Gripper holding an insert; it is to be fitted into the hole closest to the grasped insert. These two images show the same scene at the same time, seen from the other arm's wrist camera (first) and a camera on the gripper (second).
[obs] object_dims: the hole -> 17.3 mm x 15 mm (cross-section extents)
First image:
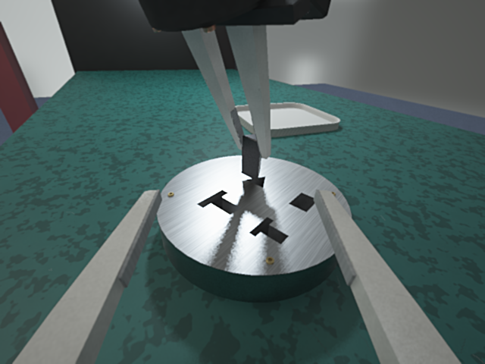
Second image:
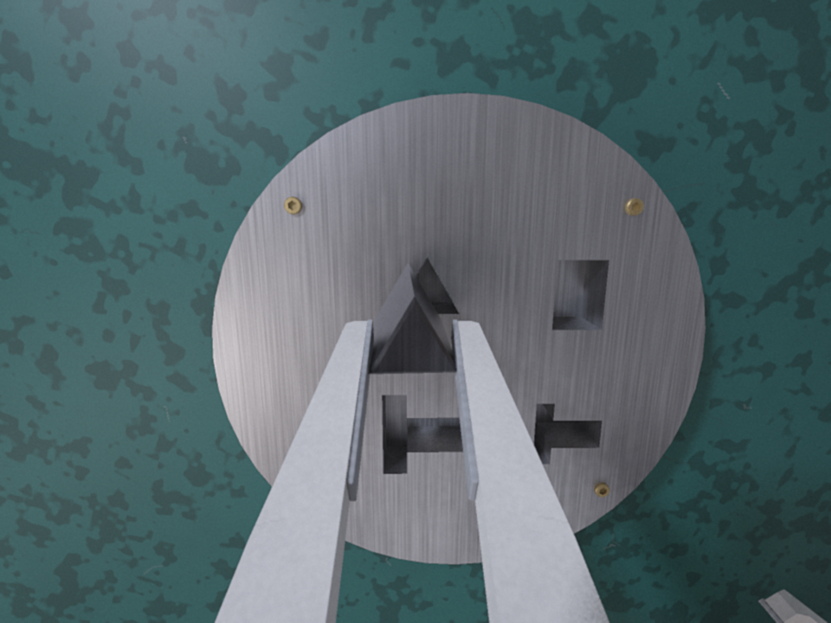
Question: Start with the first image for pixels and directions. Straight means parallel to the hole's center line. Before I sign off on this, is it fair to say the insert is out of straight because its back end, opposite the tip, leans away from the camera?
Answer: No
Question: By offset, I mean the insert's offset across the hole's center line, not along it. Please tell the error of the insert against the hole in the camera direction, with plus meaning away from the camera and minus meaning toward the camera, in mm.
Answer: +3 mm
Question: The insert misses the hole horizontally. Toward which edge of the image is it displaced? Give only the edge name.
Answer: left
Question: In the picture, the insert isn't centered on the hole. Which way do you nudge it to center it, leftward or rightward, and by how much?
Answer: Rightward, 4 mm
